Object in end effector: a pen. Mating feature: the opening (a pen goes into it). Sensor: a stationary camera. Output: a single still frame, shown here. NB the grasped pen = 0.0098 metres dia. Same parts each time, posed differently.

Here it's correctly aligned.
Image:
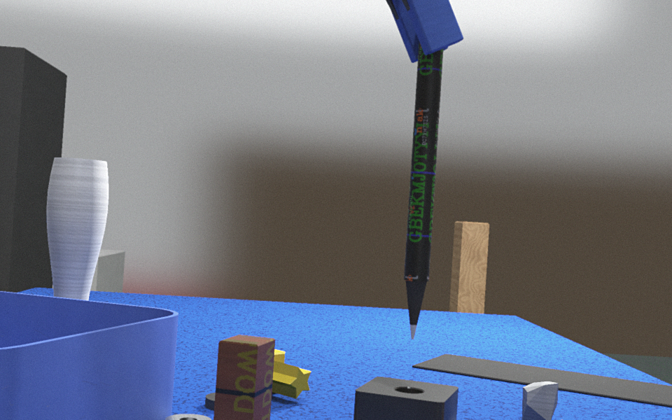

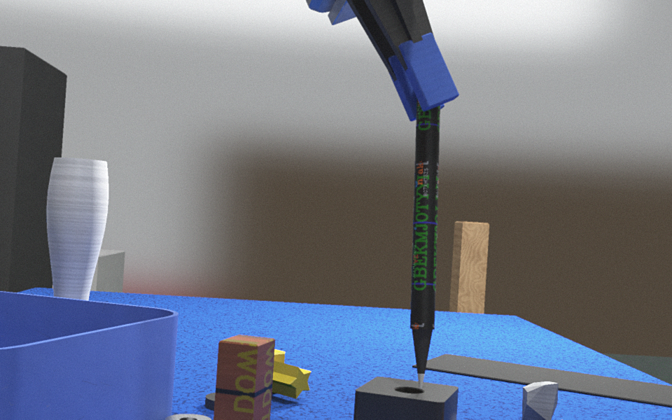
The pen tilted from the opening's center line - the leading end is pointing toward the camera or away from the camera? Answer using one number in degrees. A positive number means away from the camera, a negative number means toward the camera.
-8
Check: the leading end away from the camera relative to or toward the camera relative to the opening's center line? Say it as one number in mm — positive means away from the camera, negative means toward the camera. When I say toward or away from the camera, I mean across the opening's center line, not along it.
1.7
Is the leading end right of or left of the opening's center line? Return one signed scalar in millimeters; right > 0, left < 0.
4.4
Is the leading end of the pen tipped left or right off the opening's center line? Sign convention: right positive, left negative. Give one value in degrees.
2
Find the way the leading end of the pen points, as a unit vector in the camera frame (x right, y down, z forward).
[-0.04, 0.99, -0.15]
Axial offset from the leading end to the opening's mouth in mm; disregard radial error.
0.7 mm
